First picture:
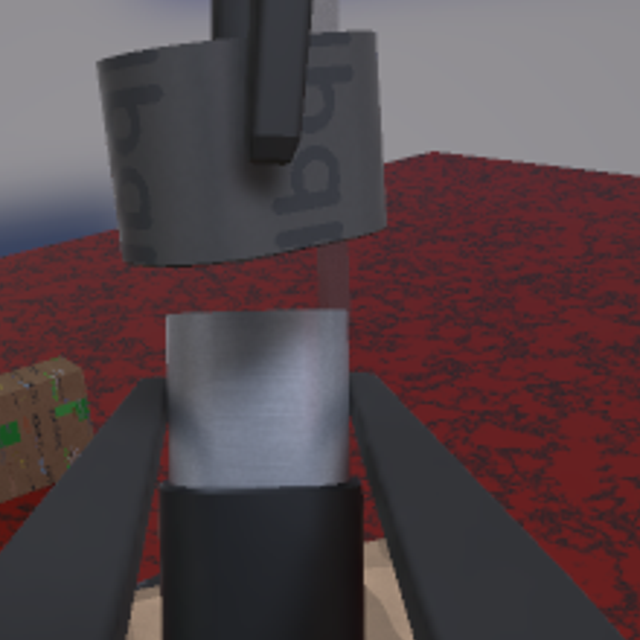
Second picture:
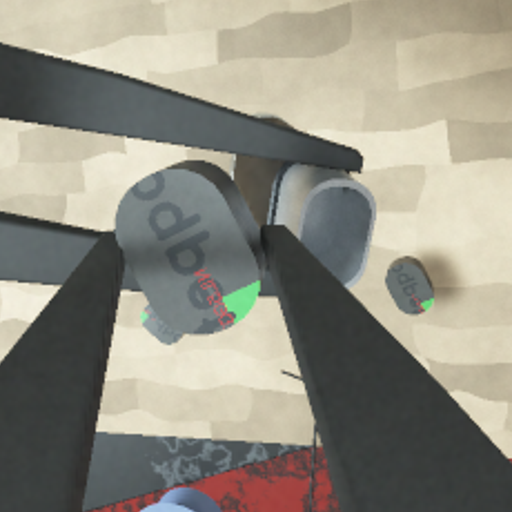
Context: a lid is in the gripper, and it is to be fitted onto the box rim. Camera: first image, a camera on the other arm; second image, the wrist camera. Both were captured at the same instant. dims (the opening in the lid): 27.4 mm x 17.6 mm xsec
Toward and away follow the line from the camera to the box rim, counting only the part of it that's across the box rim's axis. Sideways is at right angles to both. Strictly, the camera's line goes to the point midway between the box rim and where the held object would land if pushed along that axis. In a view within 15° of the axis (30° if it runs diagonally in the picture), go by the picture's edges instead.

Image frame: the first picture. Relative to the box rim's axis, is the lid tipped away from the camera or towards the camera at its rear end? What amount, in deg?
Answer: 14 degrees towards
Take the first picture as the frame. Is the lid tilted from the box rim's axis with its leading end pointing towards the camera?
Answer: no
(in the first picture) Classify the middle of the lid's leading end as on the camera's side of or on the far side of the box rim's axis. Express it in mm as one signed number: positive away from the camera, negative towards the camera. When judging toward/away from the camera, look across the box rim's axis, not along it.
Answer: -29.7
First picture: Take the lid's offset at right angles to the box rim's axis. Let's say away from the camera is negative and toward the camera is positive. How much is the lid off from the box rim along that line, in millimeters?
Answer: +29.7 mm
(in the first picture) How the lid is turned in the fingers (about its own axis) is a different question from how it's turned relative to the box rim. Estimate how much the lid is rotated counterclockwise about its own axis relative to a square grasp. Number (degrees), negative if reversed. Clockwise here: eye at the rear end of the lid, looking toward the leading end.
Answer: 26
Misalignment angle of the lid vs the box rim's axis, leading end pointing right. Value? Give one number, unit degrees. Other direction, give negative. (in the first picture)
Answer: 4
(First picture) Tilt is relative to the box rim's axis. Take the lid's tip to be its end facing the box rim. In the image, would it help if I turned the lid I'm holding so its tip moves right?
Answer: No
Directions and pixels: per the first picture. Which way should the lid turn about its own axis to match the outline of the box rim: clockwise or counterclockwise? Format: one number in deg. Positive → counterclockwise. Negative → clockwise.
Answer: -35
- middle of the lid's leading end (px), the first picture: (256, 243)
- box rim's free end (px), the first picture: (256, 314)
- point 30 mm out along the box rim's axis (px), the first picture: (251, 107)
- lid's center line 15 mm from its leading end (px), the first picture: (243, 107)
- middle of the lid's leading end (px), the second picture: (203, 233)
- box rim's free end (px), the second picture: (334, 238)
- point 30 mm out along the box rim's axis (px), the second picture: (376, 285)
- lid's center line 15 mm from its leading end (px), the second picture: (191, 247)
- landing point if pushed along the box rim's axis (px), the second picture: (201, 225)
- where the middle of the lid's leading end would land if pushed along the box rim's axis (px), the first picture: (257, 299)
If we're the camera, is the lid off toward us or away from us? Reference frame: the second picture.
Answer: toward us
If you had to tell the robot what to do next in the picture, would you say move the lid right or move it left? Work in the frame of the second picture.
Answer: I'd say move it right.
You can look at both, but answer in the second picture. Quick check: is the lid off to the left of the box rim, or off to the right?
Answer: It's off to the left.
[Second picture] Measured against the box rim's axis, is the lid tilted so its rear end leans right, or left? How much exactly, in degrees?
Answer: 8 degrees left
